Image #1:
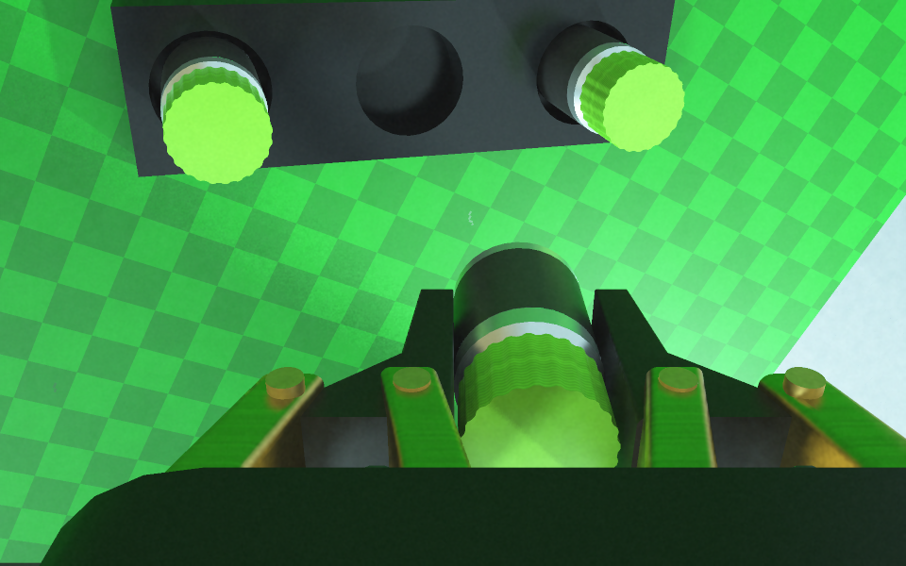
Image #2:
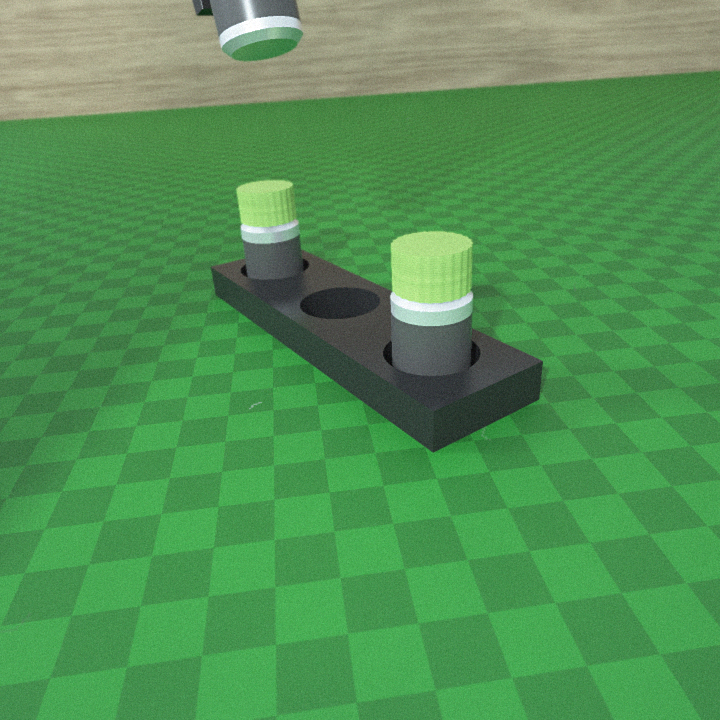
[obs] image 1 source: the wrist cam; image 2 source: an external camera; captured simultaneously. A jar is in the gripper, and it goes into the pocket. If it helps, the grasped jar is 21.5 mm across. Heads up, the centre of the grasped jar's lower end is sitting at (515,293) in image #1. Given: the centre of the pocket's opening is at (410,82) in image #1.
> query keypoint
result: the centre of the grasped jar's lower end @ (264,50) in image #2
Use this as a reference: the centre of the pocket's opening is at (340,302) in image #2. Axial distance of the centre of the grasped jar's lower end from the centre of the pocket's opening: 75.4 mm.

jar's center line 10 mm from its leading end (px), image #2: (255,8)
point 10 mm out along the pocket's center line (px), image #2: (337,273)
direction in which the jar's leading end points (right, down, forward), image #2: [0.20, 0.95, 0.23]
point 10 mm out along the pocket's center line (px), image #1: (421,93)
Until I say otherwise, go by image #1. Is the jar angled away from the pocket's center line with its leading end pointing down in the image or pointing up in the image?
down
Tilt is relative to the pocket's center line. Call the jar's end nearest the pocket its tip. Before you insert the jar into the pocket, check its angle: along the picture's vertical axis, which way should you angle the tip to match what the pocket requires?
Up
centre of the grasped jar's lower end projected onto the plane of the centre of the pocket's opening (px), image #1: (407,148)
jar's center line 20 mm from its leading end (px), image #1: (525,357)
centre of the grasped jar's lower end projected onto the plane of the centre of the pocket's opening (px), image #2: (294,315)
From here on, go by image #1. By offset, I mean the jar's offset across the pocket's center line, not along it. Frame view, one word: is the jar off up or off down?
down
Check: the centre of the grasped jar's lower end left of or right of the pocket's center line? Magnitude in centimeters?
0.1 cm left
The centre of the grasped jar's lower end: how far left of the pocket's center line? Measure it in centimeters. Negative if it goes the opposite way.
0.1
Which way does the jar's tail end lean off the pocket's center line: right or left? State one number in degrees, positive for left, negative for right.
17
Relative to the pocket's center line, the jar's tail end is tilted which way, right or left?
left
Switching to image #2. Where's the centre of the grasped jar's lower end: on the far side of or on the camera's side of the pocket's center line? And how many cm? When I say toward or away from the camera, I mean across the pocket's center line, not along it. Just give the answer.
0.8 cm to the camera's side
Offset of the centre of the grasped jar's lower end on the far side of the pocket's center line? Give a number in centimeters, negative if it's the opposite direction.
-0.8
